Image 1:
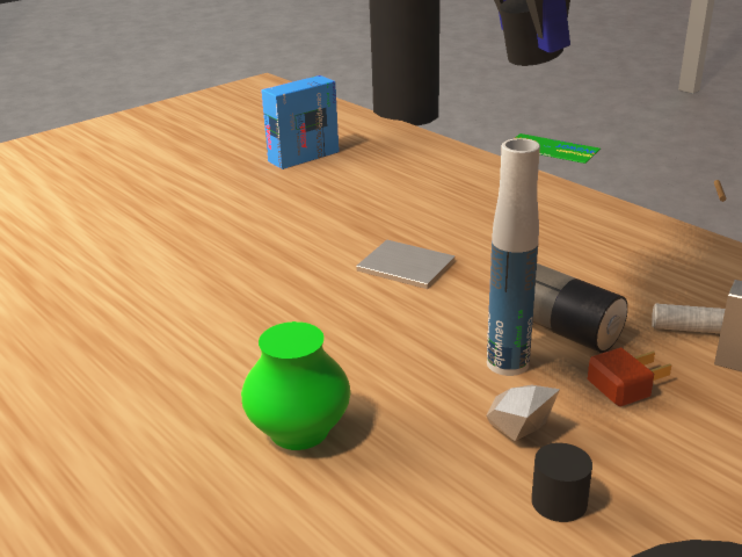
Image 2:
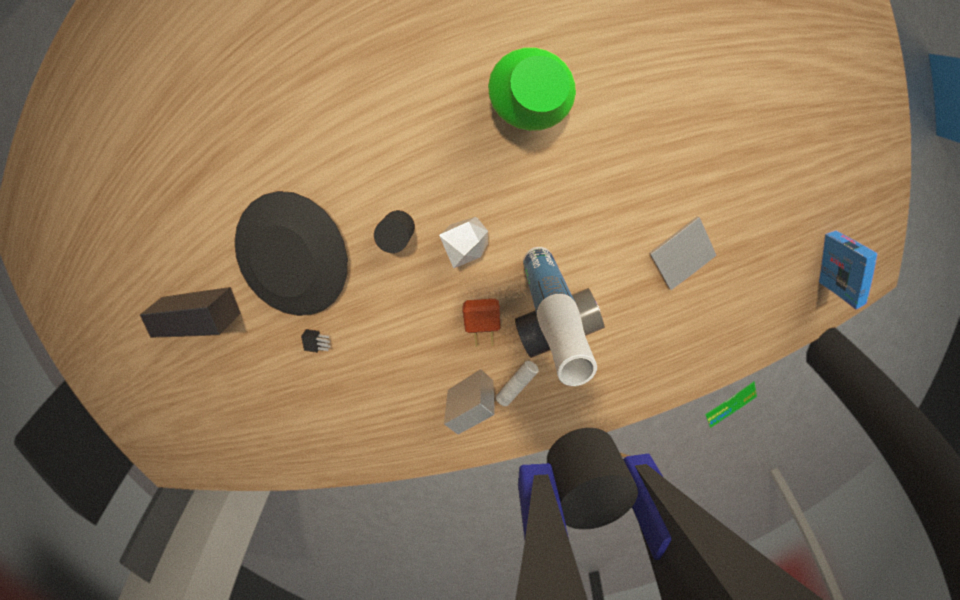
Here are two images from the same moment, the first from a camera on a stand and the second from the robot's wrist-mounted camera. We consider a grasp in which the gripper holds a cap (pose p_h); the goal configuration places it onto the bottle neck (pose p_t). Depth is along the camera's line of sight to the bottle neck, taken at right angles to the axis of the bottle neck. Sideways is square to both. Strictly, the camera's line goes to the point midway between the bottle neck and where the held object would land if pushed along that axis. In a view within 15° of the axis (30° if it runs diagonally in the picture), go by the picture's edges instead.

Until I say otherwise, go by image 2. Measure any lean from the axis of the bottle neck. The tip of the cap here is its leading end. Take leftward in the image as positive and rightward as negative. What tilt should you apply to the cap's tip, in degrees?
-5°
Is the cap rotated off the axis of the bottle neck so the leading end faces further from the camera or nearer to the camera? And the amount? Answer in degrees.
further, 12°
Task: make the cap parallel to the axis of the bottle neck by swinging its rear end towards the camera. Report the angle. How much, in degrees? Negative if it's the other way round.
-12
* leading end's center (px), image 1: (535, 54)
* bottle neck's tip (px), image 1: (520, 145)
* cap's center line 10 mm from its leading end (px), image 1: (532, 32)
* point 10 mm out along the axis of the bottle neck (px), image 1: (522, 124)
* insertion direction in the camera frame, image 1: [0.03, 0.87, 0.50]
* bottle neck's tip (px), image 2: (577, 371)
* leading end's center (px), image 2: (580, 455)
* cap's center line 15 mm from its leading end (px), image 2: (591, 485)
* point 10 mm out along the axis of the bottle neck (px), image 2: (582, 386)
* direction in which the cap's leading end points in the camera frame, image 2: [0.00, -0.27, 0.96]
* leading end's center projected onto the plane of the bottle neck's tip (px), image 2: (559, 372)
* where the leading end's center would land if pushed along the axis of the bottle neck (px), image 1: (529, 151)
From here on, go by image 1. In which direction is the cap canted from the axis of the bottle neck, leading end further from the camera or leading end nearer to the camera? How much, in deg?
further, 6°
